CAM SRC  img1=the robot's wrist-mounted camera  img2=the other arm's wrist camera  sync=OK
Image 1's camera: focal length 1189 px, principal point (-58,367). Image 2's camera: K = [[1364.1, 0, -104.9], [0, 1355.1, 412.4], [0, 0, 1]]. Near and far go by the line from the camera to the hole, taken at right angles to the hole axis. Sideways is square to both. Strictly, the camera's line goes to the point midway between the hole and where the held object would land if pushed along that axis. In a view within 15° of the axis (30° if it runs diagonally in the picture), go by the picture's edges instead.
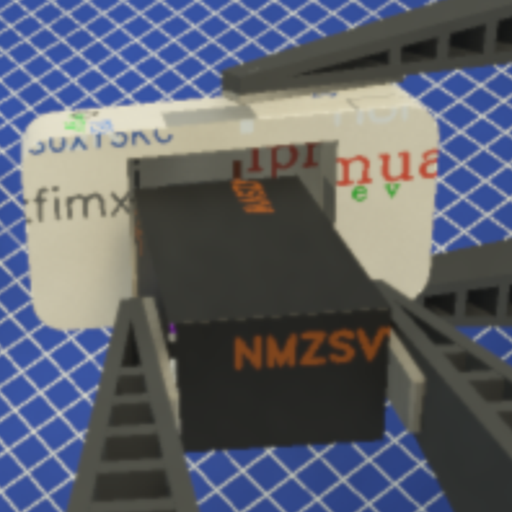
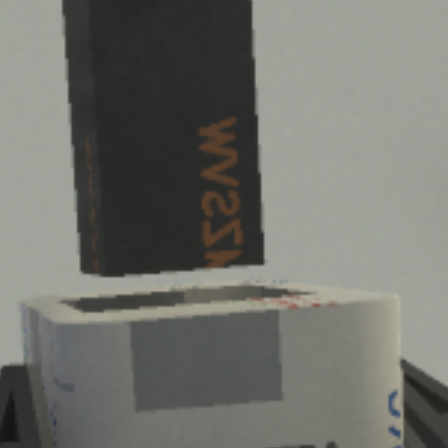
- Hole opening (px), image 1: (231,224)
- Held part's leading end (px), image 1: (215,235)
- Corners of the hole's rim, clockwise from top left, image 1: (126,158), (338,139), (333,288), (132,303)
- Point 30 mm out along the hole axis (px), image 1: (264,292)
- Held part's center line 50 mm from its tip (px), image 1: (271,366)
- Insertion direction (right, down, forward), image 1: [0.06, -0.43, 0.90]
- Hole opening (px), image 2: (174,297)
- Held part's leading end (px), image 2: (165,269)
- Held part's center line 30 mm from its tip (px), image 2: (150,22)
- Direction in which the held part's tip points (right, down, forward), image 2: [0.08, 0.99, 0.12]
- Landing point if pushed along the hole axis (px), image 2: (167,296)
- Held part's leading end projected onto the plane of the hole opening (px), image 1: (212,228)
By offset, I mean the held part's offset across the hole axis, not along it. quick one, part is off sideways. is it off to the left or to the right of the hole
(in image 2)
to the left
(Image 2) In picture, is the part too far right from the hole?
No
